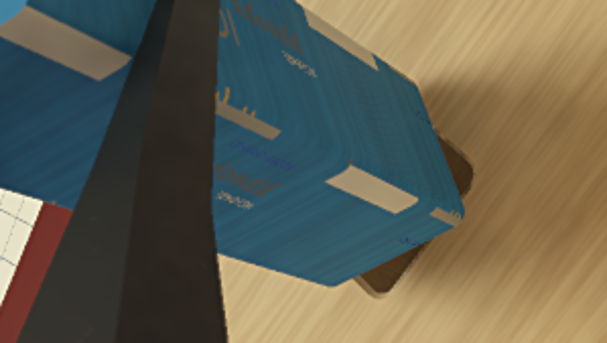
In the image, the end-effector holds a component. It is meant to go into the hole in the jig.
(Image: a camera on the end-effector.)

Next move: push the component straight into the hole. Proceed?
No. Swing the component's rear end 12 degrees toward the bottom of the picture, pivoting on its tip. Roll it 24 degrees anticlockwise, as seen from its rear end. Move the component 3.2 mm further from the camera. Then slide it straight in.
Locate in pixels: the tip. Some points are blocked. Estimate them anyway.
(369, 181)
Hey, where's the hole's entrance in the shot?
(371, 183)
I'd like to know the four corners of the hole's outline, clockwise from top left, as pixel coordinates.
(362, 70), (477, 171), (381, 300), (274, 194)
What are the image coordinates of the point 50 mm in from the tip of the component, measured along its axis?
(223, 111)
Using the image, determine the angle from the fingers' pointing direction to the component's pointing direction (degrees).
56 degrees
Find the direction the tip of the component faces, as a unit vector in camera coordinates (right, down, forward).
[0.45, 0.31, 0.84]
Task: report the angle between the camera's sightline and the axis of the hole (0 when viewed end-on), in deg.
28 degrees
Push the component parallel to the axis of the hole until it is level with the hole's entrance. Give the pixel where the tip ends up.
(386, 182)
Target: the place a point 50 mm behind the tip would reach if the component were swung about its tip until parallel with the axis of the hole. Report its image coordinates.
(217, 176)
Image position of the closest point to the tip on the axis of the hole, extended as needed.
(354, 183)
